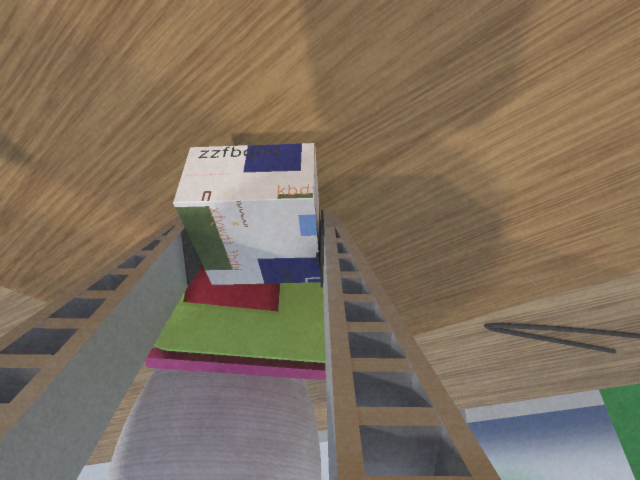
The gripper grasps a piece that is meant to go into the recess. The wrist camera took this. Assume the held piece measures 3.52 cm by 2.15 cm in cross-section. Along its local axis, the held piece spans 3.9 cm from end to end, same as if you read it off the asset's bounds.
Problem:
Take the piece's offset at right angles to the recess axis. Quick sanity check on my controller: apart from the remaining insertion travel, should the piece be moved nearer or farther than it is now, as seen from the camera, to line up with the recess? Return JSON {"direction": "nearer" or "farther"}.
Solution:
{"direction": "farther"}

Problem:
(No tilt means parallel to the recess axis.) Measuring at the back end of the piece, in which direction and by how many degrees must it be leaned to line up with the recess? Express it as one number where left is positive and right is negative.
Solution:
-16°

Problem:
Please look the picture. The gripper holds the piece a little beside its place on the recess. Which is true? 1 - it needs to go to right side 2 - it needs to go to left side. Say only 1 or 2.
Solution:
2

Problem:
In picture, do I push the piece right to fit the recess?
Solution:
No

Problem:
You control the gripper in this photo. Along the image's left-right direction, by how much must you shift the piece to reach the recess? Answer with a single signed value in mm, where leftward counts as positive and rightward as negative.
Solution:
+11 mm
